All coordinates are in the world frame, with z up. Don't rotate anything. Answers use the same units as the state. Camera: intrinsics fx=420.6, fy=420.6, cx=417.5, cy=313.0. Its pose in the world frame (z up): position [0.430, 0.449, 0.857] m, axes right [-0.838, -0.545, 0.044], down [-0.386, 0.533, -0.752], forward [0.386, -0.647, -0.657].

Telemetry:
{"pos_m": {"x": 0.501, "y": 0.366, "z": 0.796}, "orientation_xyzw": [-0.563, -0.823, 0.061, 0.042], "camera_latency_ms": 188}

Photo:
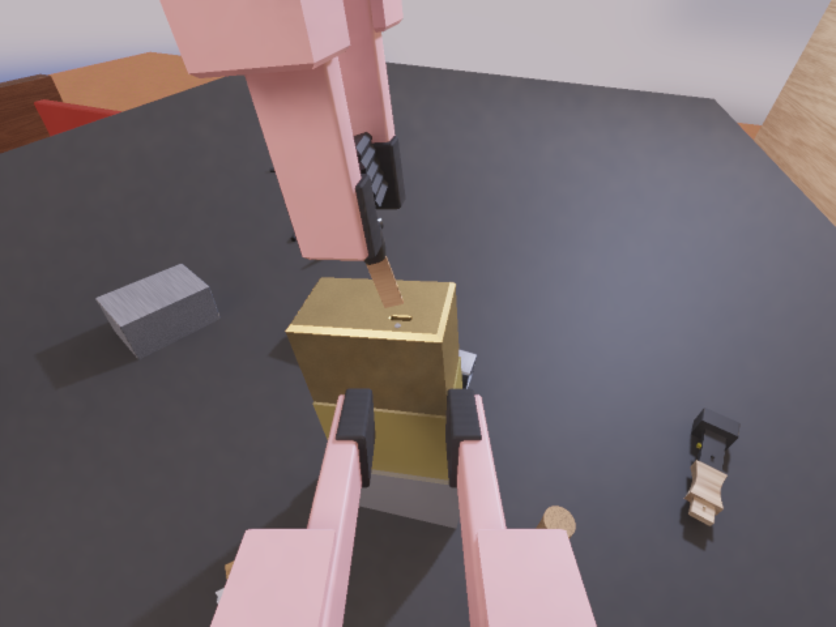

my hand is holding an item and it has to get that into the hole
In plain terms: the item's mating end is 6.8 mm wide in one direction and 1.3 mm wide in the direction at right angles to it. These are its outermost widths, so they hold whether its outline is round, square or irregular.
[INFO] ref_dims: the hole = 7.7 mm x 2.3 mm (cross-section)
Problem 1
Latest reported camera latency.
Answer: 188 ms

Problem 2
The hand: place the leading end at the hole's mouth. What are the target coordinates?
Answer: {"x": 0.501, "y": 0.362, "z": 0.787}

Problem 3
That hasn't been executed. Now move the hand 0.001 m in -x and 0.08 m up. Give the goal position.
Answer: {"x": 0.500, "y": 0.366, "z": 0.876}
